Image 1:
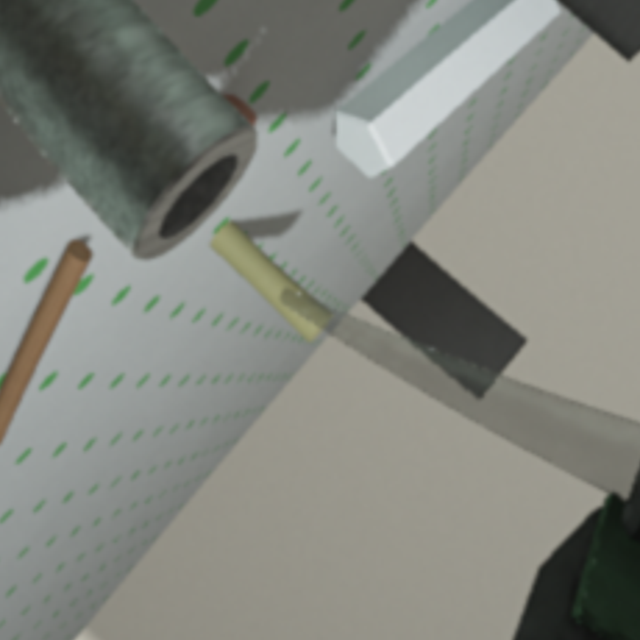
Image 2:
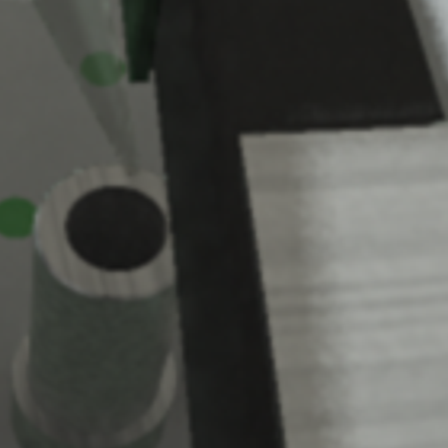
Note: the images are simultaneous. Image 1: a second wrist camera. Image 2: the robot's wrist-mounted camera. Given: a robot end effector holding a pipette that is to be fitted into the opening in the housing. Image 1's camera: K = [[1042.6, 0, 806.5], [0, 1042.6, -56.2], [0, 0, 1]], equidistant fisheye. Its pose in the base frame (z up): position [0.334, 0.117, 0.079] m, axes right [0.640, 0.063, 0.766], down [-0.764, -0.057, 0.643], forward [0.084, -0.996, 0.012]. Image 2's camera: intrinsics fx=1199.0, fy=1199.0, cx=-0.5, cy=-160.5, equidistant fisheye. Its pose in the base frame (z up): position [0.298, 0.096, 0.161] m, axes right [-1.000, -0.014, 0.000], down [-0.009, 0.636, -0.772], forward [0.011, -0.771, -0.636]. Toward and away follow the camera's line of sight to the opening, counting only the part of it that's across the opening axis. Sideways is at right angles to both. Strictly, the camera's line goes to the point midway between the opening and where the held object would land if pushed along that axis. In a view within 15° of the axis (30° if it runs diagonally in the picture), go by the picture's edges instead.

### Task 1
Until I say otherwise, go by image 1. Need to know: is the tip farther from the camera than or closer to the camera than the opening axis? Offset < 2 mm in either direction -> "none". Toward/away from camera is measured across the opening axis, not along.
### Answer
none

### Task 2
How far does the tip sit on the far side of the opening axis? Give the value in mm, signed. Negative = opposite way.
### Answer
-0.5

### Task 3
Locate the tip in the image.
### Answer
(283, 294)

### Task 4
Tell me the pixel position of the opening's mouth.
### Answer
(199, 197)

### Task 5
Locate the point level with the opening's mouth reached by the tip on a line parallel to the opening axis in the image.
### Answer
(190, 204)

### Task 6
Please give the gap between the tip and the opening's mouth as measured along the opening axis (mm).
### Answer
12.2 mm

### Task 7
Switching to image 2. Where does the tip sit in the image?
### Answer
(133, 169)

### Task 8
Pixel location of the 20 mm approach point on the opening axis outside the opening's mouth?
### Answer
(132, 114)

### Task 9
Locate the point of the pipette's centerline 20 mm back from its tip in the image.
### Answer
(87, 42)

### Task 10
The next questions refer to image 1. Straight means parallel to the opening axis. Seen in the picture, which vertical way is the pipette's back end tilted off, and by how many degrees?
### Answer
Up, 14°

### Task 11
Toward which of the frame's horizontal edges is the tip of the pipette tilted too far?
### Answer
Toward the bottom edge

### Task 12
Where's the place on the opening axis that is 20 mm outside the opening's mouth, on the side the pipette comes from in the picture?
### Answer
(353, 343)

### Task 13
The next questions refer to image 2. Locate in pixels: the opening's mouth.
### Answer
(116, 227)

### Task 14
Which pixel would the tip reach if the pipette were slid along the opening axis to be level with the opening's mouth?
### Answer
(123, 235)

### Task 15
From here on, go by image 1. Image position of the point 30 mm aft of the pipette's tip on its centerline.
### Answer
(578, 438)
